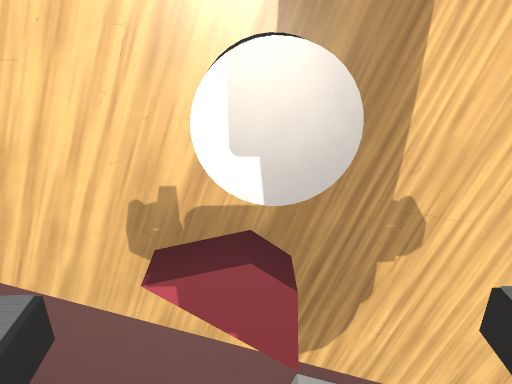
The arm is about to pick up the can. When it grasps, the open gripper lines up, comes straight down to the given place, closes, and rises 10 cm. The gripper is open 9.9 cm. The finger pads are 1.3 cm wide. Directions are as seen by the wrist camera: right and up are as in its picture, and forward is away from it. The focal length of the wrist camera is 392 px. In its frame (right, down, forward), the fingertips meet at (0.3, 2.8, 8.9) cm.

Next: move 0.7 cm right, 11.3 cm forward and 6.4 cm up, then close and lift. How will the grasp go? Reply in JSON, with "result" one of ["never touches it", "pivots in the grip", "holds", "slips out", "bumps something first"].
{"result": "holds"}

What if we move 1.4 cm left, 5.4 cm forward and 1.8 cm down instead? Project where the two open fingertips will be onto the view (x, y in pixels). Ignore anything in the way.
(91, 318) and (361, 313)

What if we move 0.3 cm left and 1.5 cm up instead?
(36, 252) and (471, 244)
